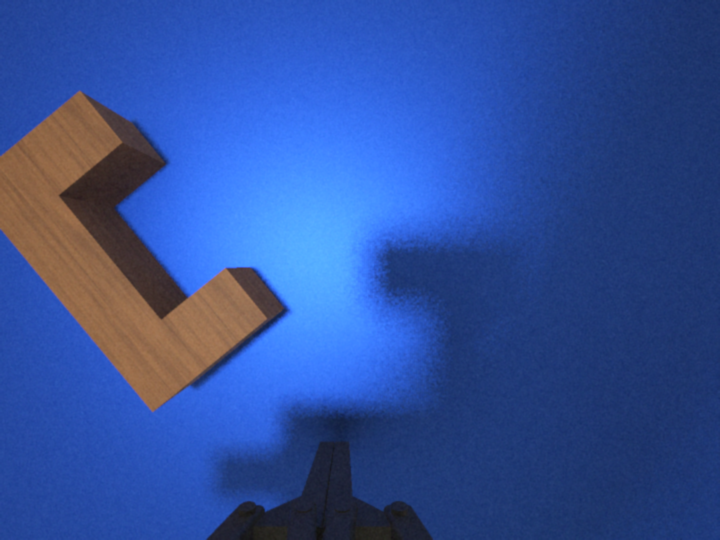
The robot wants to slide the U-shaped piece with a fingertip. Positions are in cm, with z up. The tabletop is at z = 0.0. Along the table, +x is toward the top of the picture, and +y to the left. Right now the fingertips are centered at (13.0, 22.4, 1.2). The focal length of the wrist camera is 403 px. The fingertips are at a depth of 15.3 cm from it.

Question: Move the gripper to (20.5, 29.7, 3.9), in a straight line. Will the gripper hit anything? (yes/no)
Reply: yes

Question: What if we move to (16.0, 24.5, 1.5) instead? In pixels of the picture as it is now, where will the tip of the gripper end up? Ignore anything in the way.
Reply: (279, 385)

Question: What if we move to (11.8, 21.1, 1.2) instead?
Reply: (368, 492)
